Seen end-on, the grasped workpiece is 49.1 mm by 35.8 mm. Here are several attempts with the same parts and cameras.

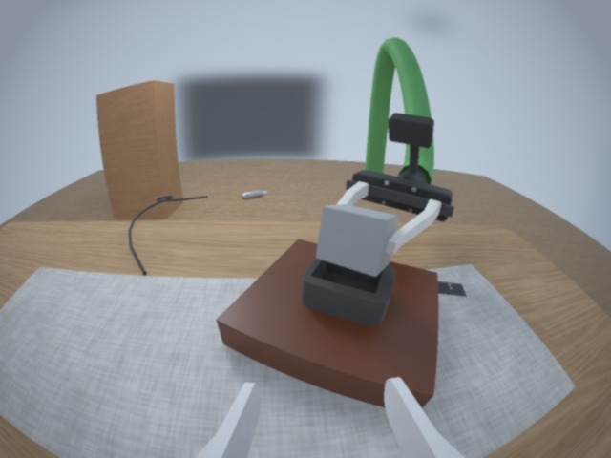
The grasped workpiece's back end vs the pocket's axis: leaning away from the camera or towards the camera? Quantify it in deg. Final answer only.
Away, 14 deg

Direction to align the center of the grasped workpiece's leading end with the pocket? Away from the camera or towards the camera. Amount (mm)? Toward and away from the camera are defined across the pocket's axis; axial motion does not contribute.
Away, 0.7 mm

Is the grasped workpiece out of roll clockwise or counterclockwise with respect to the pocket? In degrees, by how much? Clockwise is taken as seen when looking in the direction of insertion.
Clockwise, 10 deg

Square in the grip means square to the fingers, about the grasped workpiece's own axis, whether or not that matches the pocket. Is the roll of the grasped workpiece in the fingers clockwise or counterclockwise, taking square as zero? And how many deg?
0 deg

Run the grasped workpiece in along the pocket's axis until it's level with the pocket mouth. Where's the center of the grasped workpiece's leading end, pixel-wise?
[352, 272]

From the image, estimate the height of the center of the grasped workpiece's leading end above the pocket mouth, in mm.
10.0 mm

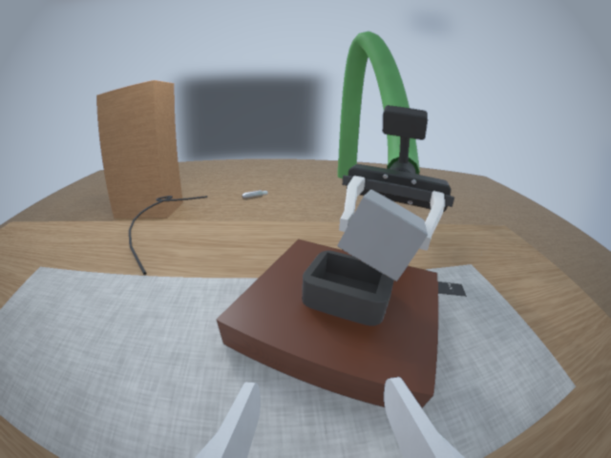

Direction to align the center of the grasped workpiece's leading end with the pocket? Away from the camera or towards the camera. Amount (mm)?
Away, 2.3 mm

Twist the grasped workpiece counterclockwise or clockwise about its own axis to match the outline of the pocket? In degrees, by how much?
0 deg

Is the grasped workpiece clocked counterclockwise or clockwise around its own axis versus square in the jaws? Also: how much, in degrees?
Counterclockwise, 1 deg

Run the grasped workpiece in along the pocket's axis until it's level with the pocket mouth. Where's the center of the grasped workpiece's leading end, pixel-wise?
[366, 275]

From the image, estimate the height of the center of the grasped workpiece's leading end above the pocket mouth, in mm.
19.5 mm

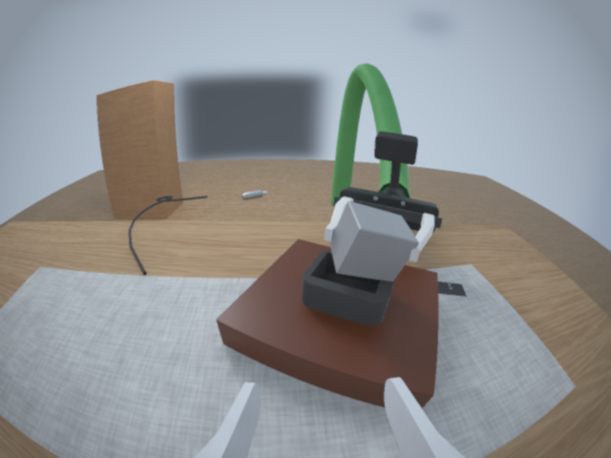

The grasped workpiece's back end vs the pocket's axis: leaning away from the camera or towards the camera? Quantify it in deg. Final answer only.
Towards, 3 deg

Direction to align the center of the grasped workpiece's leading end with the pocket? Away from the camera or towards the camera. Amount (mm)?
Towards, 2.1 mm

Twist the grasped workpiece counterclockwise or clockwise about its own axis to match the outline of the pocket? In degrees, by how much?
Clockwise, 30 deg

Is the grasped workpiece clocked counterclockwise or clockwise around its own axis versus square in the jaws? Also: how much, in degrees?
Counterclockwise, 30 deg

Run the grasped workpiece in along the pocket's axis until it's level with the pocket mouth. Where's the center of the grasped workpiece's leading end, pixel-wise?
[359, 271]

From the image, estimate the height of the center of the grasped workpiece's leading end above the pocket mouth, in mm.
8.7 mm

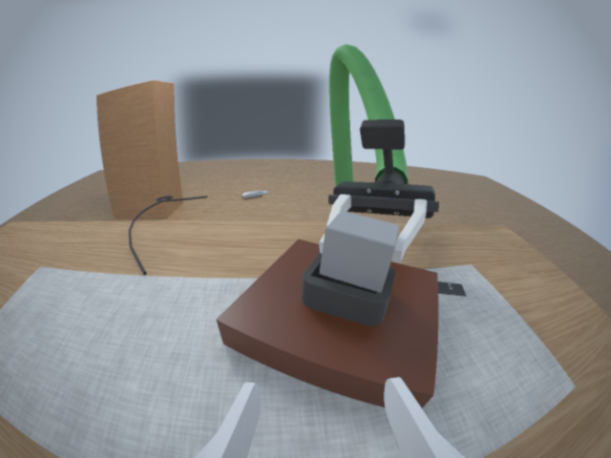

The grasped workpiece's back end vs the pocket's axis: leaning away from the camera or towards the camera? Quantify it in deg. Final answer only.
Towards, 1 deg

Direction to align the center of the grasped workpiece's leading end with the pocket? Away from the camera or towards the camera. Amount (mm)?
Away, 0.7 mm

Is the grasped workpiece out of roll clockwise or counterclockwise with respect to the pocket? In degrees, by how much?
0 deg

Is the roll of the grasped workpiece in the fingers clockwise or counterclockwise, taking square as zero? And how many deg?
0 deg

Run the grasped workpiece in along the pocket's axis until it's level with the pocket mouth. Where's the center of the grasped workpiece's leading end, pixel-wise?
[355, 272]

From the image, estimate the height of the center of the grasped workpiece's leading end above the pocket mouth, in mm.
1.2 mm

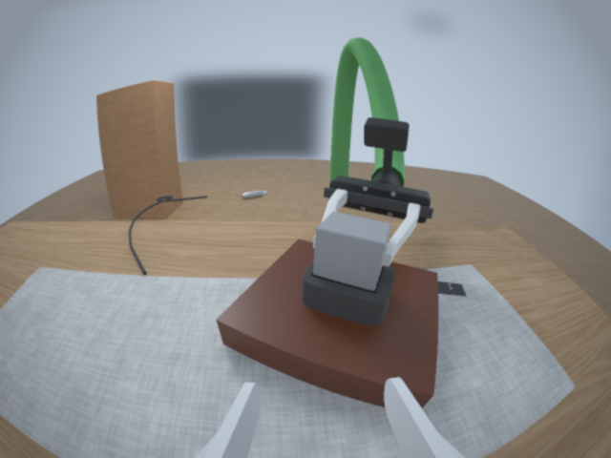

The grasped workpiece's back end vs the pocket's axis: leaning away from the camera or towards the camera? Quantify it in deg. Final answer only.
0 deg

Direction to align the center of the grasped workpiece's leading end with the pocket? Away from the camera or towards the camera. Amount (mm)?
0.0 mm

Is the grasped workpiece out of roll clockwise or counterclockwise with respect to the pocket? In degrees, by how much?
0 deg

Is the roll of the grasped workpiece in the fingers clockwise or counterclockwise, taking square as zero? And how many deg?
0 deg

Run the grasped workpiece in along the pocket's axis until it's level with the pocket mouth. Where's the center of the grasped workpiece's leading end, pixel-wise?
[349, 271]

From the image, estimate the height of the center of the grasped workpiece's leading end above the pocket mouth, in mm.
0.1 mm

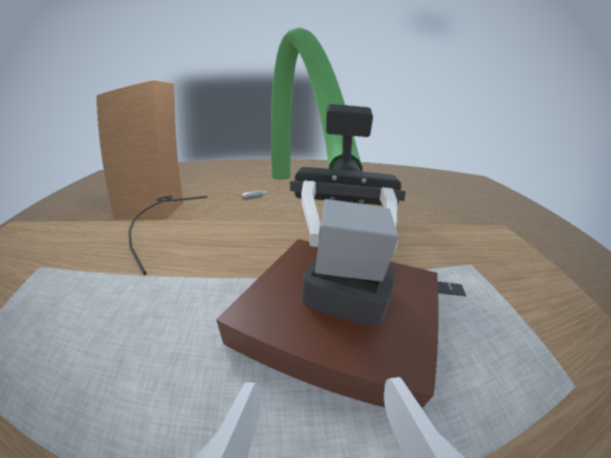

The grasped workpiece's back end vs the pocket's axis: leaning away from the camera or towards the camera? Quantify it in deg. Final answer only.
Towards, 8 deg

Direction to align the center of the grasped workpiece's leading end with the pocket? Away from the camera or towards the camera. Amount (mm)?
Away, 6.7 mm

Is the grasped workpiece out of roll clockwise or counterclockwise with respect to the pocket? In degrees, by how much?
Counterclockwise, 17 deg

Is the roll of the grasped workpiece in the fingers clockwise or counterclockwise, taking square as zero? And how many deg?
0 deg

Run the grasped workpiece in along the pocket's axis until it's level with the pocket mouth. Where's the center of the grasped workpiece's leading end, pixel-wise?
[346, 275]

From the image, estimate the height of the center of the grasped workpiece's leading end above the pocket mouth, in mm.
13.4 mm

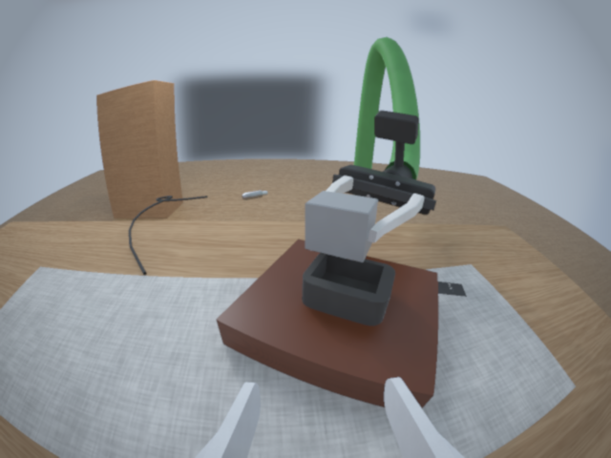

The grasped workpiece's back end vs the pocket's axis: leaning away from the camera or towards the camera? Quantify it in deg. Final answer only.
0 deg

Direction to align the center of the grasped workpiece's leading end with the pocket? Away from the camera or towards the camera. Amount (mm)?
Towards, 17.6 mm

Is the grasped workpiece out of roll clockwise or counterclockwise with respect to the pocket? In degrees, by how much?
Clockwise, 1 deg

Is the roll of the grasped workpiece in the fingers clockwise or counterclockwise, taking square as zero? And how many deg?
Counterclockwise, 7 deg

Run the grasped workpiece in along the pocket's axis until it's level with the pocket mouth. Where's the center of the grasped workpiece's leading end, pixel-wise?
[338, 258]

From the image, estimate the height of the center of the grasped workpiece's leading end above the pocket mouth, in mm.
12.0 mm
